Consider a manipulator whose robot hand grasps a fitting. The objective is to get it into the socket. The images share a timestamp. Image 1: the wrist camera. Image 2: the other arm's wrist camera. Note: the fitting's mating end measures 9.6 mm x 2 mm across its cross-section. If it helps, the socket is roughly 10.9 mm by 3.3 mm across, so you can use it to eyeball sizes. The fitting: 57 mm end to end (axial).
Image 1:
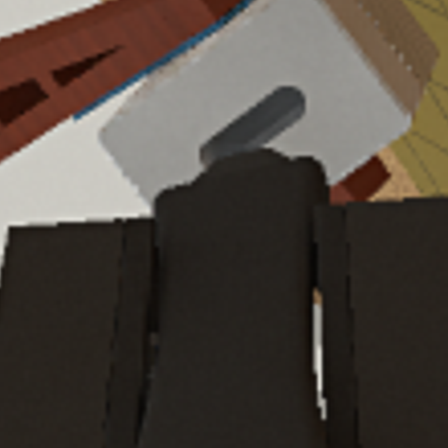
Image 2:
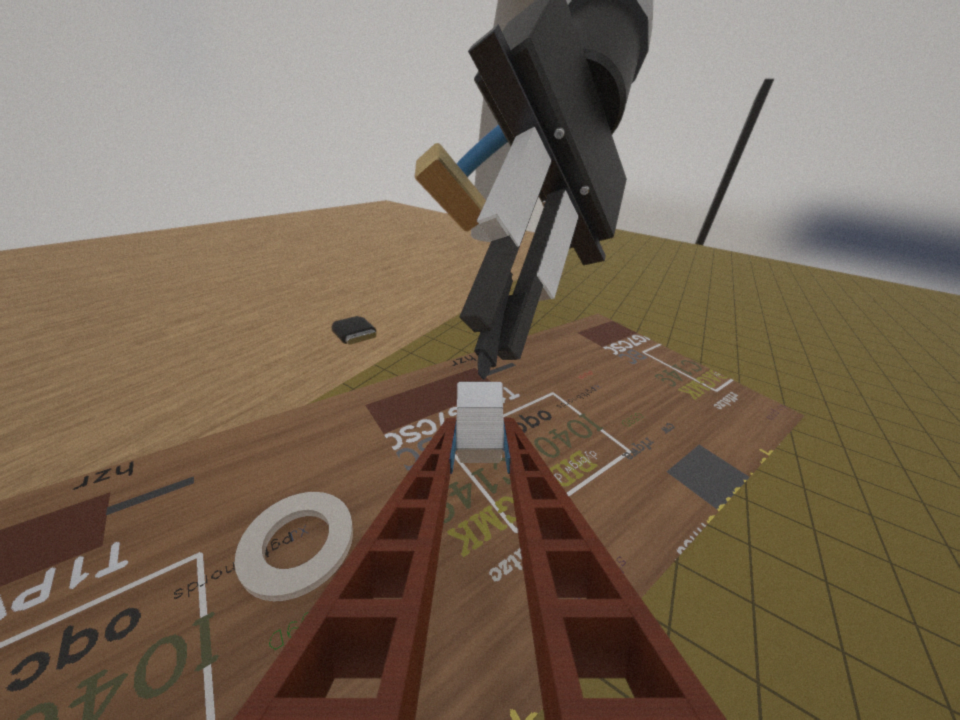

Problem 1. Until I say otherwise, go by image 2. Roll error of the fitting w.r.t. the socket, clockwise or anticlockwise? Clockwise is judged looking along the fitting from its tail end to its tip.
Clockwise
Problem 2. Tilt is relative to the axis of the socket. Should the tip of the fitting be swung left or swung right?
It should be swung right.
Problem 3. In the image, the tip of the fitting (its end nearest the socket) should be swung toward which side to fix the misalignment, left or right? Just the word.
right
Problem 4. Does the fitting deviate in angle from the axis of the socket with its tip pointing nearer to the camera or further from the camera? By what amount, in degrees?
4° nearer
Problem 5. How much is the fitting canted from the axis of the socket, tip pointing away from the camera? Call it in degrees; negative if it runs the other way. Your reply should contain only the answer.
-4
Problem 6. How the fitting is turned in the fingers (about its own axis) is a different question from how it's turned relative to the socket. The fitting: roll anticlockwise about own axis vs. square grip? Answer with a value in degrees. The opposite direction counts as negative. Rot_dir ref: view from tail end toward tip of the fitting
10
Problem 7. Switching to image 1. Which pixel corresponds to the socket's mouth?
(252, 130)
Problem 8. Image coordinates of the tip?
(243, 158)
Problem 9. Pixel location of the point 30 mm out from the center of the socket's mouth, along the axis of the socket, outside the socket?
(176, 245)
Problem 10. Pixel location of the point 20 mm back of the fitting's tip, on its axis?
(239, 266)
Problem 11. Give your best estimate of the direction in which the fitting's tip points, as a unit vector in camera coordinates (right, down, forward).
[-0.10, -0.22, 0.97]
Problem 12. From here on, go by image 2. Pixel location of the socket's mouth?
(480, 393)
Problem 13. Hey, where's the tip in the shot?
(481, 376)
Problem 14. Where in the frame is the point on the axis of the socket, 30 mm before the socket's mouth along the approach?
(480, 327)
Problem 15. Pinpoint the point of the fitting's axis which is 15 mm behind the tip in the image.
(488, 345)
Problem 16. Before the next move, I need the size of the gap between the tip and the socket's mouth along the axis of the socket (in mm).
7
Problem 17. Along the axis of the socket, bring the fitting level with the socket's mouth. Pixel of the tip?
(481, 393)
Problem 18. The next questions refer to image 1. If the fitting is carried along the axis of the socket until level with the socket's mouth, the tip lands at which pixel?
(259, 133)
